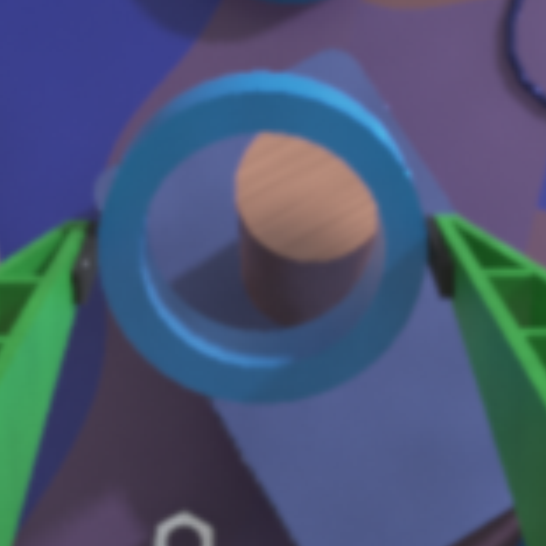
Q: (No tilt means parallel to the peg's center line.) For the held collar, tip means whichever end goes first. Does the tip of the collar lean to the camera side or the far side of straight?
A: It leans to the far side, by 34°.
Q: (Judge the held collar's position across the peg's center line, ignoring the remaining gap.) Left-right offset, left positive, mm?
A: 6.5 mm
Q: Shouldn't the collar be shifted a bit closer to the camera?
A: No
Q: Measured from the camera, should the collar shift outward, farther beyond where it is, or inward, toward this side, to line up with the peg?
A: Outward
